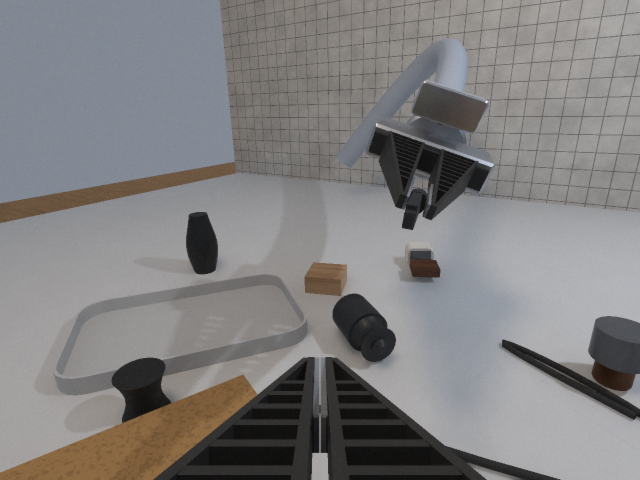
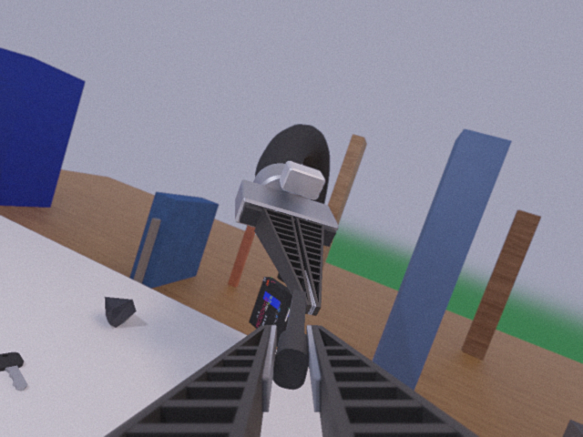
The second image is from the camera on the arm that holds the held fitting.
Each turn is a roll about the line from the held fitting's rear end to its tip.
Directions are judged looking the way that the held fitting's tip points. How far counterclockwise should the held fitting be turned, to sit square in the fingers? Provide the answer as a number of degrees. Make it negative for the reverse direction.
12
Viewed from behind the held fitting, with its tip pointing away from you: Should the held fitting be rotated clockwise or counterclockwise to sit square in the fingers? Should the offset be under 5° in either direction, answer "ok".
counterclockwise
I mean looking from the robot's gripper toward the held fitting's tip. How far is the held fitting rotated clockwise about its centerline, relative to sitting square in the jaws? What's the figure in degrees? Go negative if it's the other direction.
12
